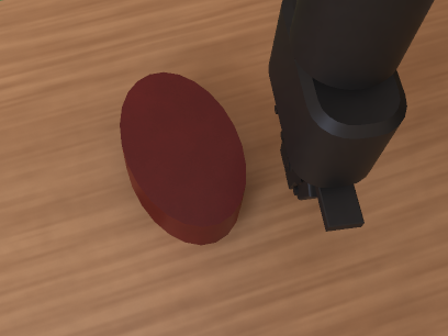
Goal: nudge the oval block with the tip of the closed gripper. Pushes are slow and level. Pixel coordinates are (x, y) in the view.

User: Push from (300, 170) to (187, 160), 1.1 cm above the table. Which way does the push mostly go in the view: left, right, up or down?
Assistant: left

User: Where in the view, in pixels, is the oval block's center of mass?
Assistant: (182, 156)

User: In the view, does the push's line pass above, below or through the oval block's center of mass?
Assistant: Through it

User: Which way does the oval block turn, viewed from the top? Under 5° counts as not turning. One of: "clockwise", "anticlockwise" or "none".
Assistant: none
